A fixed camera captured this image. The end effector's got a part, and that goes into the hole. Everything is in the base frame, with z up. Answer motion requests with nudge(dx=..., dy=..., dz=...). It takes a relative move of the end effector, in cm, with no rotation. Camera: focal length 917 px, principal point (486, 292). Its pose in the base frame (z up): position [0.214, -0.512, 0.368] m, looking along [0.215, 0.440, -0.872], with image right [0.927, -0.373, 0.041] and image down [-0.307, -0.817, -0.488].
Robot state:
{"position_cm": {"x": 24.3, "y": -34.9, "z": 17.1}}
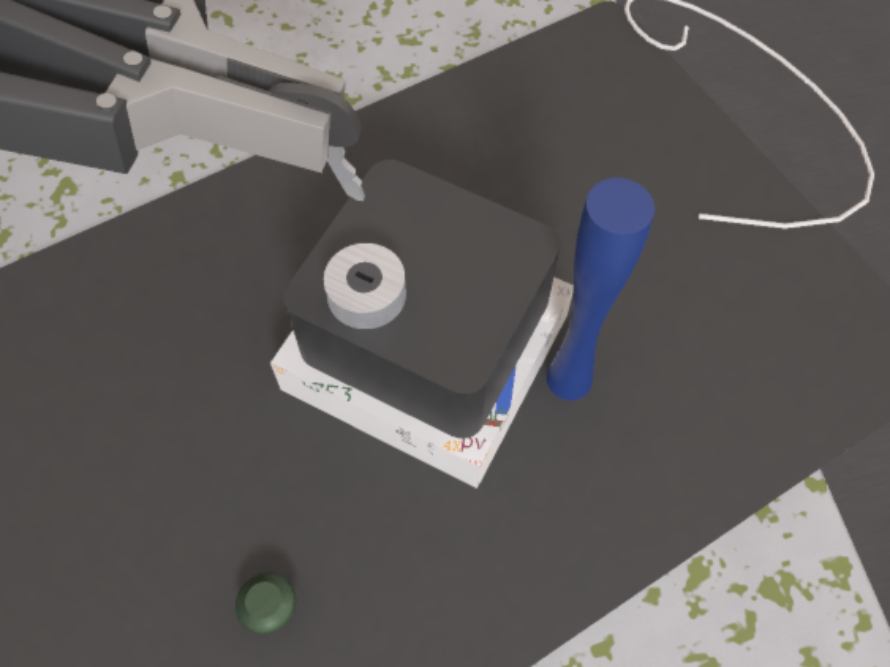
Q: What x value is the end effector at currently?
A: 24.3

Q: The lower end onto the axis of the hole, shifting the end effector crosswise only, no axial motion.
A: nudge(dx=-0.3, dy=-0.1, dz=0.0)

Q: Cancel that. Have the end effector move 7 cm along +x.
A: nudge(dx=7.0, dy=0.0, dz=0.0)
